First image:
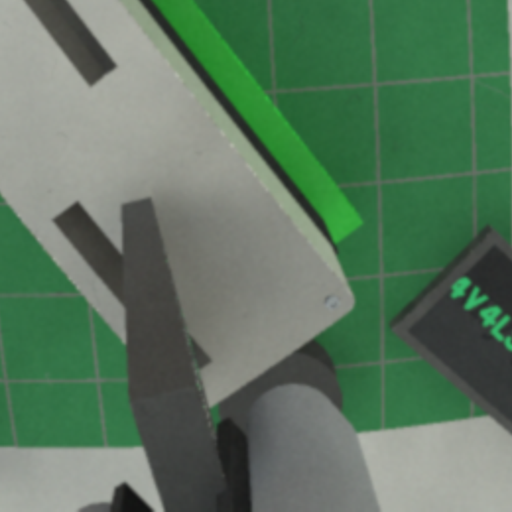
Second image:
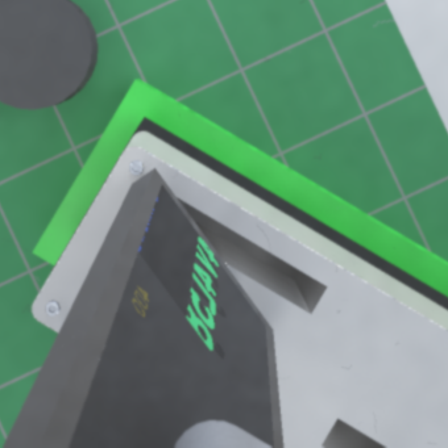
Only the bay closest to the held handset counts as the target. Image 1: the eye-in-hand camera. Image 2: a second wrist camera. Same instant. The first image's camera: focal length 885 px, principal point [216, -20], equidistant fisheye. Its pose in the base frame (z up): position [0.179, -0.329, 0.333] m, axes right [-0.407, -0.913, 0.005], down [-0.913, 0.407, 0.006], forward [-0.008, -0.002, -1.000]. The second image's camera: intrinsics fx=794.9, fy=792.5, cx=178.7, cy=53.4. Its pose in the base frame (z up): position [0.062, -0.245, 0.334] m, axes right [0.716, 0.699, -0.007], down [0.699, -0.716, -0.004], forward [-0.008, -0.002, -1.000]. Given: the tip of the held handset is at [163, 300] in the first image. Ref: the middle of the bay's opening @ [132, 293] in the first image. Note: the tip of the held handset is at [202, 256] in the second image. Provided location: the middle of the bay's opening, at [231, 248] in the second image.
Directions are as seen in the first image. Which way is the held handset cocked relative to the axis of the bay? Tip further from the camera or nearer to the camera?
Further

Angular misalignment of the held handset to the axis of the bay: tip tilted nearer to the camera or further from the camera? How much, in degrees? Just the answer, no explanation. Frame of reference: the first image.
Further, 5.9 degrees

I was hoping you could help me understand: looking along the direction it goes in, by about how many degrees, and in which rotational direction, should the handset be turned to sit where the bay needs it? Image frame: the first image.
23.7° counterclockwise

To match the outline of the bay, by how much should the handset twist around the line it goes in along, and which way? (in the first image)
Anticlockwise, 23.7°.

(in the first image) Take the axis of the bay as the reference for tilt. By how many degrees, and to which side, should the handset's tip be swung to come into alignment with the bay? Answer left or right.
5.1 degrees, right

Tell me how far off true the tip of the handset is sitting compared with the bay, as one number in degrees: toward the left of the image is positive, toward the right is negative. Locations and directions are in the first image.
5.1°

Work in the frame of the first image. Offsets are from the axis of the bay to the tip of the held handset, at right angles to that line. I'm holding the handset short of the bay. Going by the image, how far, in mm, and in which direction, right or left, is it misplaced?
8.4 mm, right
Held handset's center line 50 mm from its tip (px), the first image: [176, 365]
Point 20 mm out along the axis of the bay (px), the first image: [126, 320]
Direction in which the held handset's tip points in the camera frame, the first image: [-0.11, 0.08, 0.99]
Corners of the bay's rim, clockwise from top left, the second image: [152, 182], [327, 286], [311, 314], [135, 209]
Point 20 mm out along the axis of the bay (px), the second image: [236, 266]
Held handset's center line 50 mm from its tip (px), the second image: [192, 339]
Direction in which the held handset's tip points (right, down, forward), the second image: [0.08, -0.11, 0.99]
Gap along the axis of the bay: 2.1 mm
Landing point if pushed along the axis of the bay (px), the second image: [202, 254]
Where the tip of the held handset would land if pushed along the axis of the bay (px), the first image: [163, 298]
